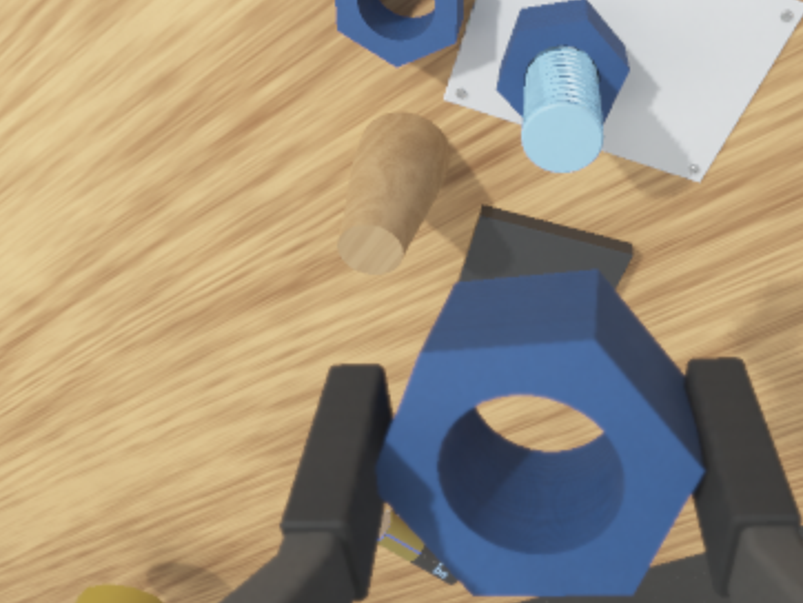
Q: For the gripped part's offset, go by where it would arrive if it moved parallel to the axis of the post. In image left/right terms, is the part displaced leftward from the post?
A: Yes
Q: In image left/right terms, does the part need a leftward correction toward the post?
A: No
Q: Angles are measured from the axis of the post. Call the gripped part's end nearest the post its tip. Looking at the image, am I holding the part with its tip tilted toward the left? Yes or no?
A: No
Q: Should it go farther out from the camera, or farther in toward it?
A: Farther out from the camera, 9.8 mm.
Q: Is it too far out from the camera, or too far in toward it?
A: Too far in toward the camera, 9.8 mm.
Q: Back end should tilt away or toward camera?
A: away
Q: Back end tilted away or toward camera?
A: toward
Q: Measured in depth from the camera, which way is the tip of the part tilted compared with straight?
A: Away from the camera
